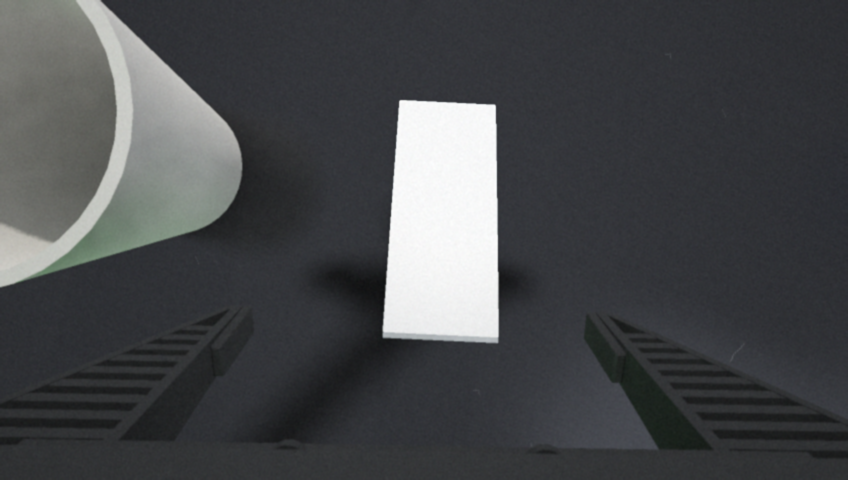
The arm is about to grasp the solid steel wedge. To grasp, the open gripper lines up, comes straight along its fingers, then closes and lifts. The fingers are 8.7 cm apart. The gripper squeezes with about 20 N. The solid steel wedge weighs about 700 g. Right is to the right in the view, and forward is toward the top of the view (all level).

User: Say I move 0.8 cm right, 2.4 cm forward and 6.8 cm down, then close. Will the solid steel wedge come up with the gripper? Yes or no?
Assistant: Yes

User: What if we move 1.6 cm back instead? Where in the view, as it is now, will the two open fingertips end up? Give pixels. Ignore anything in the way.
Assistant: [254, 380] and [584, 385]

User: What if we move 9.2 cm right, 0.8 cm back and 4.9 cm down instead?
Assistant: [555, 317] and [798, 321]
